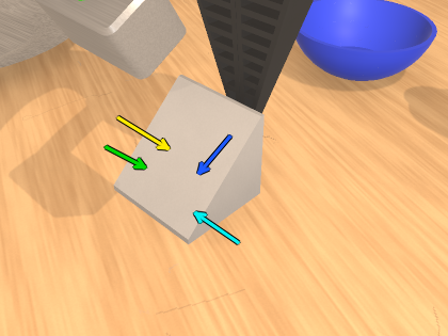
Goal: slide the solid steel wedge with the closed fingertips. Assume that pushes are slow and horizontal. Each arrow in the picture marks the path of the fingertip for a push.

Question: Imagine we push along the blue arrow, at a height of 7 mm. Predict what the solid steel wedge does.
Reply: It slides along with almost no turn.
